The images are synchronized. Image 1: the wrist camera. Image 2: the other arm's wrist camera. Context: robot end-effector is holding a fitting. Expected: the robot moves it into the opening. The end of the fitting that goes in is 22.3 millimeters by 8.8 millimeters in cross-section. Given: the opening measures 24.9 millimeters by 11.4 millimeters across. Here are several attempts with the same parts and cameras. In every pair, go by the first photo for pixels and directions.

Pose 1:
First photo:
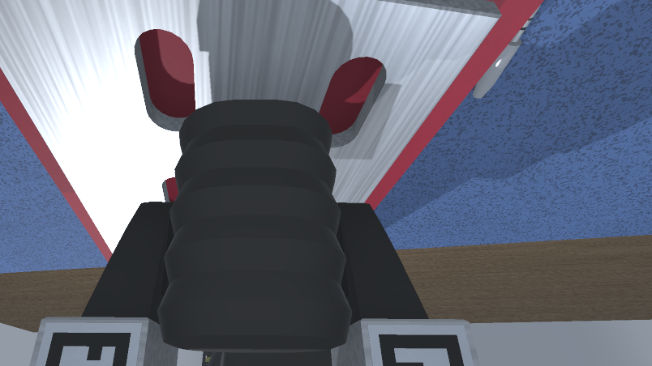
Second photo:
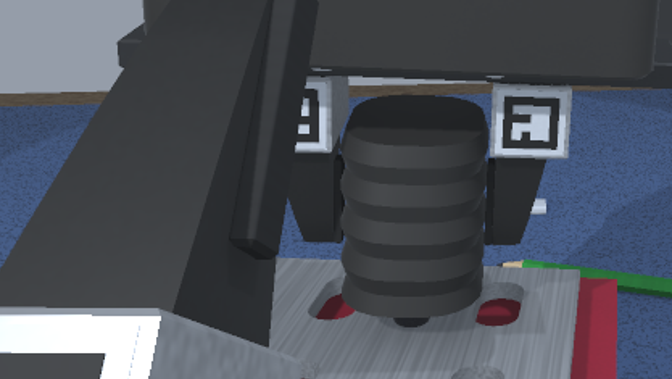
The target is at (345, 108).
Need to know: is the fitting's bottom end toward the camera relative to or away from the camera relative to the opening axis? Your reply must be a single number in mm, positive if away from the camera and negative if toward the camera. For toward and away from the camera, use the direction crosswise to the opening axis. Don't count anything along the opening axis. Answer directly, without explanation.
2.2
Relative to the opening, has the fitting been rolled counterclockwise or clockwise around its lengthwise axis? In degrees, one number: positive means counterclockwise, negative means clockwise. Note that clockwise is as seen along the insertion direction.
7
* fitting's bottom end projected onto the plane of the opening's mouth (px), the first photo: (255, 126)

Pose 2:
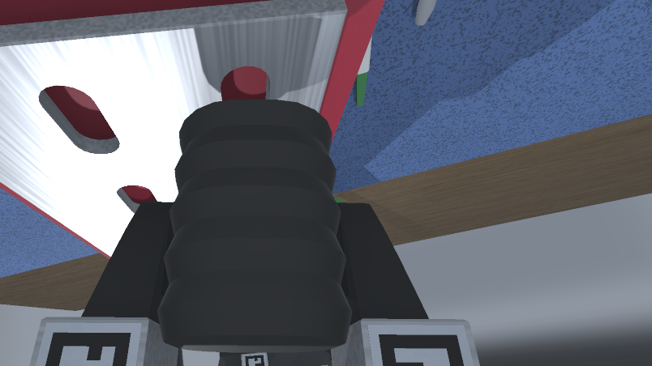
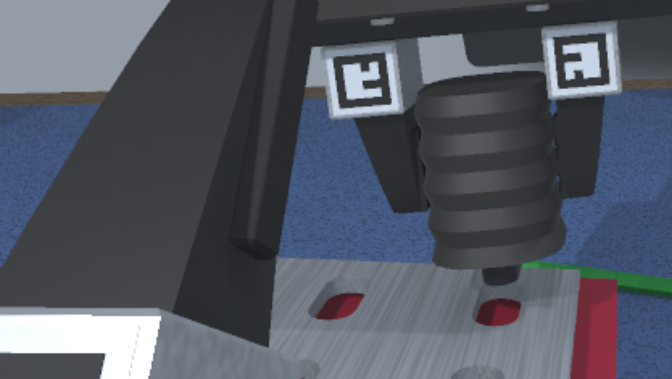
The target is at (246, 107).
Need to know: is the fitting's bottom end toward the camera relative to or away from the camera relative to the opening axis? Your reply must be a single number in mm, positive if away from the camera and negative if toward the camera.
-0.3
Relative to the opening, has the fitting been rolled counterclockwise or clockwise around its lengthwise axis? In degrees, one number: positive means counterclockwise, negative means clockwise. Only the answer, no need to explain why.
0
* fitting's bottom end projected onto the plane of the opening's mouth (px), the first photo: (250, 105)

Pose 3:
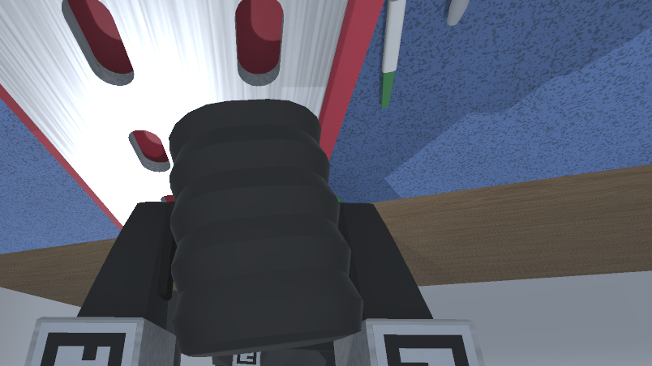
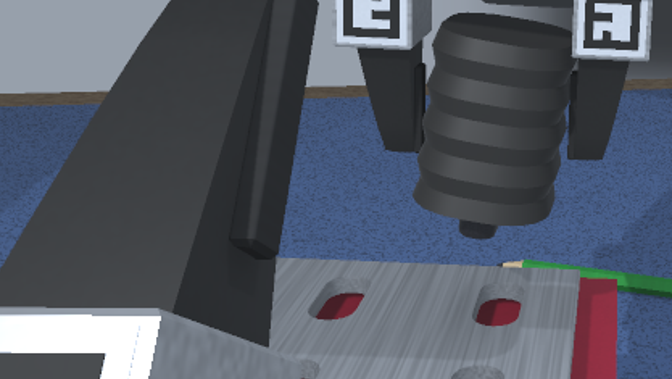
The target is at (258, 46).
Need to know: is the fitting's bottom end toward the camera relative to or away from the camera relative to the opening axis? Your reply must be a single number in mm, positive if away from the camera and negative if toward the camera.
5.4
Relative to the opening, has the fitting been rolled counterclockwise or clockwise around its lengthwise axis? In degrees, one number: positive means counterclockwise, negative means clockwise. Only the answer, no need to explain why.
-3
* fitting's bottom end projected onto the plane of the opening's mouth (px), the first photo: (244, 64)

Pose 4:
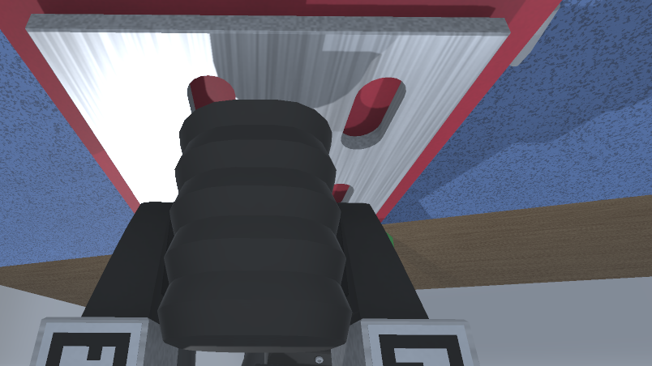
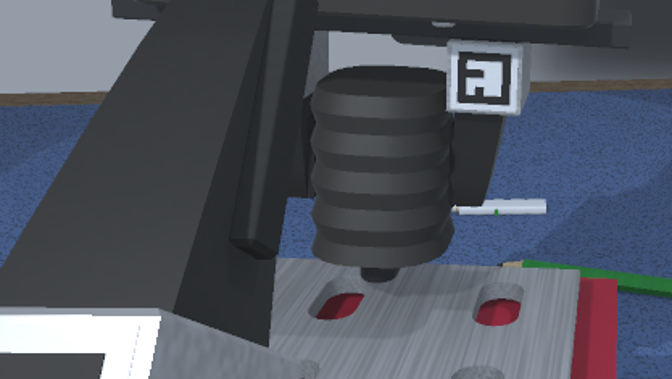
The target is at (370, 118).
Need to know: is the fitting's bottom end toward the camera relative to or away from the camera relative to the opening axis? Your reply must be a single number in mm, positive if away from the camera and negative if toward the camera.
-8.7
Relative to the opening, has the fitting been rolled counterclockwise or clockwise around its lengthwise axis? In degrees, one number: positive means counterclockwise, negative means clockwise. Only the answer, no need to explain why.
0
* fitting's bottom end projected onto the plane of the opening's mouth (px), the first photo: (255, 109)

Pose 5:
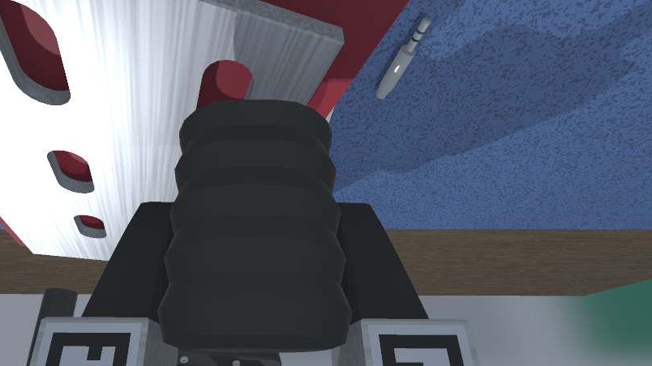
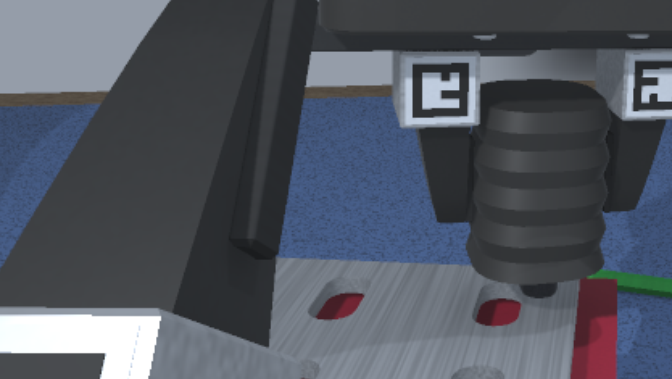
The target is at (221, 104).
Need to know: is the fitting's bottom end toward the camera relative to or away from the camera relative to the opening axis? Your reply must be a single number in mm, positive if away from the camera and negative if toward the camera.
2.2
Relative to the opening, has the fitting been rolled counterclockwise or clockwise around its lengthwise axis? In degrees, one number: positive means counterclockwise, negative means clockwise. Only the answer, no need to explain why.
17
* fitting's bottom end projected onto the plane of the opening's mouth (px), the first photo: (255, 113)

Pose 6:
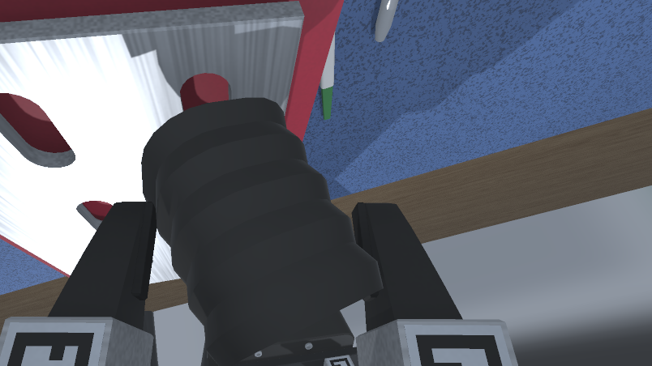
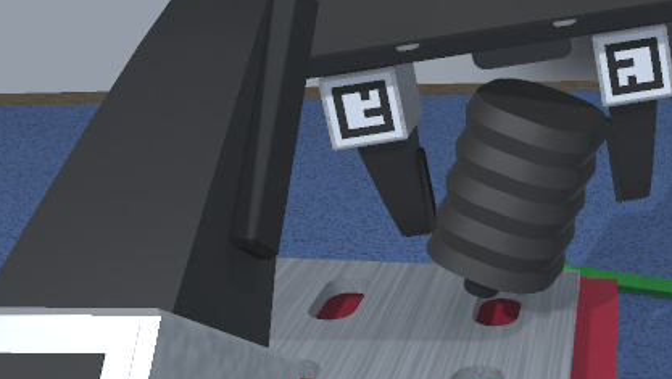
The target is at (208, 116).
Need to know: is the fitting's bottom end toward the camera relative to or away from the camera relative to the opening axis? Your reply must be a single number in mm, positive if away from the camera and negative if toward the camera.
-0.1
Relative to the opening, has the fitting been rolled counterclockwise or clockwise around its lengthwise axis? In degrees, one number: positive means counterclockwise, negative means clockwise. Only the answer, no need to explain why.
-13
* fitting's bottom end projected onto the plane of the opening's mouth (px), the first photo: (198, 117)
